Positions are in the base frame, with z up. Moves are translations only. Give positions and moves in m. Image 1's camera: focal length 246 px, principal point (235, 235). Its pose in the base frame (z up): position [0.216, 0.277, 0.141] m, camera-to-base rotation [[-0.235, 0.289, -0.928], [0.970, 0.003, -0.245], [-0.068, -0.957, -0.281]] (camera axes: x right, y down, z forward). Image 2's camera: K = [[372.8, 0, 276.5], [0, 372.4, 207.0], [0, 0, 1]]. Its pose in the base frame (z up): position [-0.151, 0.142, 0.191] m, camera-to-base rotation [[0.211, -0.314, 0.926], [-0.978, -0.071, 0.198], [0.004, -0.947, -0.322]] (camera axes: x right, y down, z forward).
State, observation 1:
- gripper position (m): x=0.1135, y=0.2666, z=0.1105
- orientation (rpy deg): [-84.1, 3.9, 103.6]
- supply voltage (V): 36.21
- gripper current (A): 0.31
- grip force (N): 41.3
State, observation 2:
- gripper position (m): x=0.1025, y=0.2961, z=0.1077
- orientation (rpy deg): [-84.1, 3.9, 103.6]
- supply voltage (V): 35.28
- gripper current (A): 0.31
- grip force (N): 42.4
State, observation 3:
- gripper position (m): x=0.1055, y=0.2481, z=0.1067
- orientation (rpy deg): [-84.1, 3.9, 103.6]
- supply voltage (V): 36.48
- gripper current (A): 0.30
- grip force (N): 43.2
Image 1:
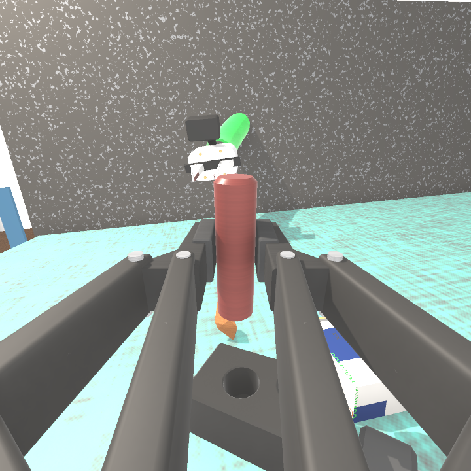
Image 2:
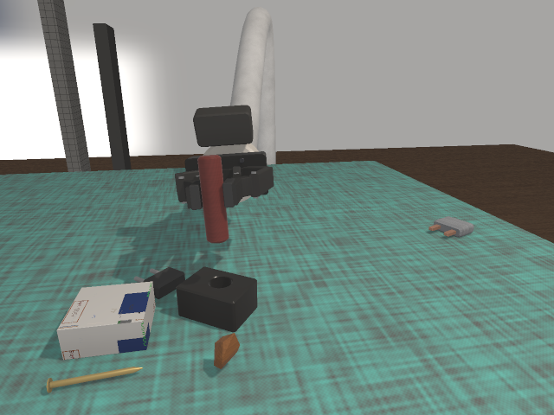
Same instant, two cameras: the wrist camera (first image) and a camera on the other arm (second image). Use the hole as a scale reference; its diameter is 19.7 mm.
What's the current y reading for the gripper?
0.2481 m
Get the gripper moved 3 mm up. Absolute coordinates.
x=0.1055, y=0.2481, z=0.1097
